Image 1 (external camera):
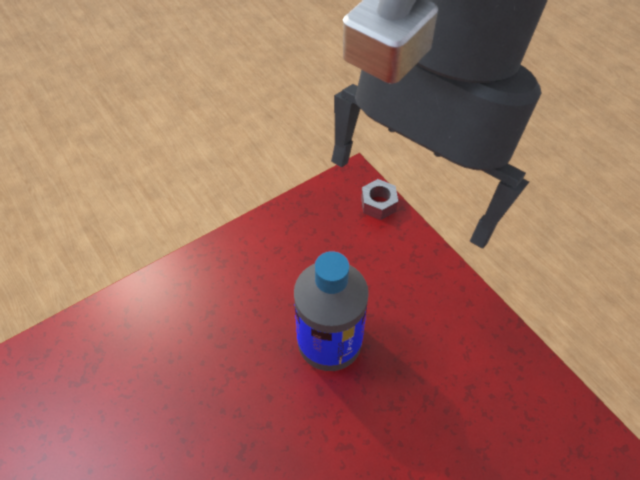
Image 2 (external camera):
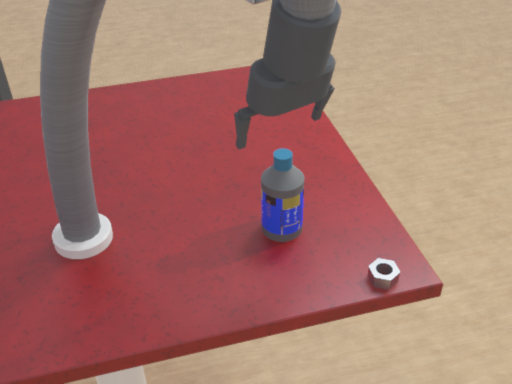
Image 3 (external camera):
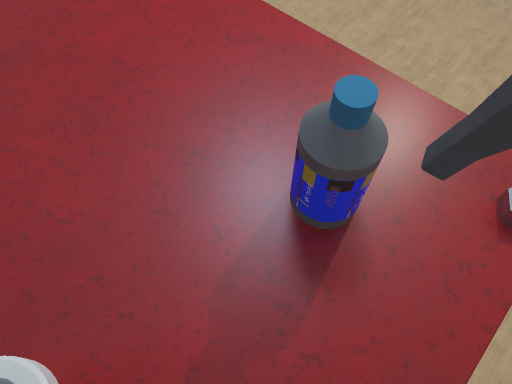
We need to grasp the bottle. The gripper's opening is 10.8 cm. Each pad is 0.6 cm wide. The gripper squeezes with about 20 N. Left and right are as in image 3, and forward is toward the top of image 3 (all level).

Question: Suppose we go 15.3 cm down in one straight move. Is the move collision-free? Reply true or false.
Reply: true
